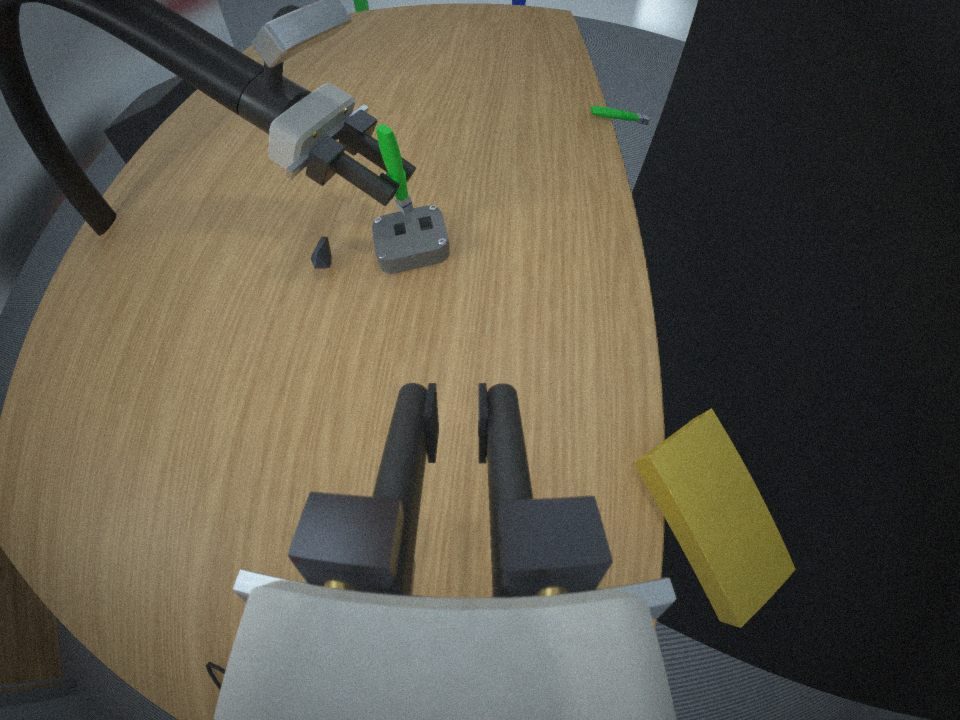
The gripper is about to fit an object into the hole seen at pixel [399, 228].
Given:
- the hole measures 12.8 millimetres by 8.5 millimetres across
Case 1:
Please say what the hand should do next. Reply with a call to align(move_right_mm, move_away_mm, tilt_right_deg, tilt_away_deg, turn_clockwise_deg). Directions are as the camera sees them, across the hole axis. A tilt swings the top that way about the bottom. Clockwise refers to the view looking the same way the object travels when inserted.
align(-7.6, -11.0, 2, -2, 23)
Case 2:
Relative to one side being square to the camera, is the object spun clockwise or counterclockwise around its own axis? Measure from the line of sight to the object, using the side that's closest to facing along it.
Counterclockwise
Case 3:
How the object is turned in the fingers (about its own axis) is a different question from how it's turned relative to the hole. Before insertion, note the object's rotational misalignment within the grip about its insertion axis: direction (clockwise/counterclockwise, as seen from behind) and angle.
Clockwise, 29°
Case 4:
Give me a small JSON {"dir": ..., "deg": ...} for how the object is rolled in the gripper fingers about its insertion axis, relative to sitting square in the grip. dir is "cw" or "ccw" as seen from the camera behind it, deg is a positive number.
{"dir": "cw", "deg": 29}
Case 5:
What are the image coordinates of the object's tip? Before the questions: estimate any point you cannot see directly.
[405, 209]
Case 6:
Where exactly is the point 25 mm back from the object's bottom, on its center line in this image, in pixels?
[398, 184]
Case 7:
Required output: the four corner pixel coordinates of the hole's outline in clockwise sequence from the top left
[393, 224], [404, 222], [406, 233], [395, 235]
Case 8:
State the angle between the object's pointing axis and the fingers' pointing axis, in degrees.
56°
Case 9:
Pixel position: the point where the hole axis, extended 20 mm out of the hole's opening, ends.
[395, 210]
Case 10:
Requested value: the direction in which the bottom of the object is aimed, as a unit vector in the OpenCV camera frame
[0.05, 0.42, 0.91]
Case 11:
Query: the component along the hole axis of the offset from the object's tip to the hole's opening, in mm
9 mm
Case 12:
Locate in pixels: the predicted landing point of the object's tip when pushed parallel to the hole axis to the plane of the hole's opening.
[407, 217]
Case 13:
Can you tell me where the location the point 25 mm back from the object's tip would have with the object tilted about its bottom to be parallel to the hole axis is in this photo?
[400, 184]
